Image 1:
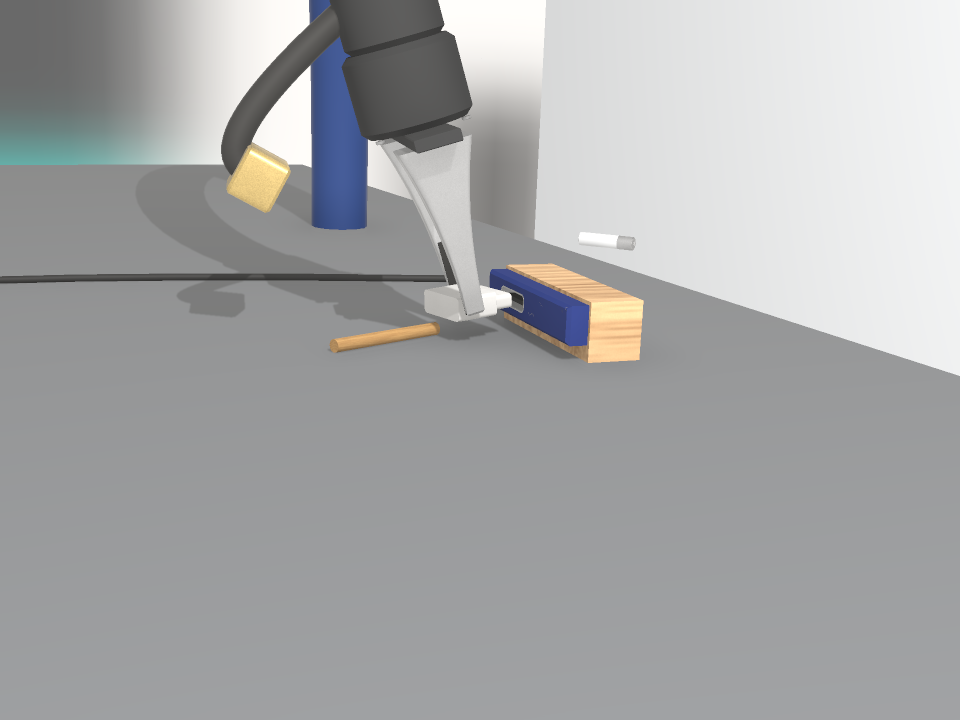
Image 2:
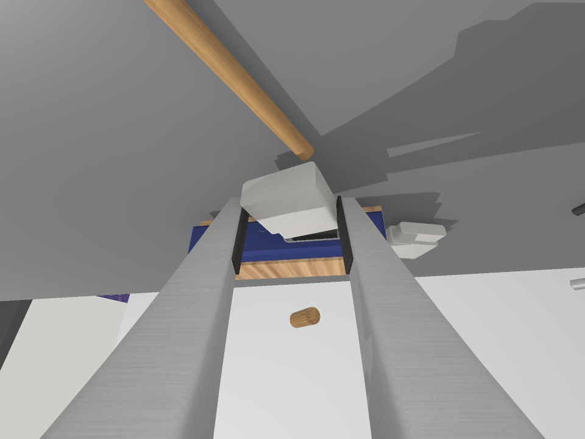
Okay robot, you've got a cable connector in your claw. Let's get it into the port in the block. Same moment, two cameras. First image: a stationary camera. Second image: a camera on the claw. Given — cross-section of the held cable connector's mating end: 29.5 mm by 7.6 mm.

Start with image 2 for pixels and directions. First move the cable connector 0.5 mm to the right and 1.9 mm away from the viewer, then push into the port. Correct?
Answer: Not yet. Swing the cable connector's rear end 14 deg to the right and 7 deg toward the viewer, pivoting on its leading end. Then make that move, and slide it straight in.

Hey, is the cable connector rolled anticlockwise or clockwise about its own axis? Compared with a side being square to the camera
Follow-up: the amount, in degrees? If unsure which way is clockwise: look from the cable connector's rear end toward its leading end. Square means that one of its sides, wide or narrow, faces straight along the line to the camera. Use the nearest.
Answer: 33 deg clockwise
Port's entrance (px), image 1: (512, 299)
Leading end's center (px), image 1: (495, 295)
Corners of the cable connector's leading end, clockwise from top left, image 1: (478, 284), (511, 293), (512, 307), (478, 298)
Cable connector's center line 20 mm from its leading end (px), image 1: (464, 301)
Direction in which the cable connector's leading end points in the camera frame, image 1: [0.81, -0.17, 0.56]
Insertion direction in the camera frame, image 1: [0.93, -0.05, 0.36]
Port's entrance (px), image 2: (313, 232)
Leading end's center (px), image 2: (311, 227)
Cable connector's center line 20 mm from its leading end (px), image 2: (293, 205)
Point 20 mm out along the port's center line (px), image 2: (308, 213)
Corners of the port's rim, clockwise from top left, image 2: (284, 226), (342, 222), (344, 237), (284, 241)
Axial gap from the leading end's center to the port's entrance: 10.0 mm
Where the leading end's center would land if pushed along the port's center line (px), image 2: (313, 235)
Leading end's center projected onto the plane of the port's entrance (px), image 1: (512, 295)
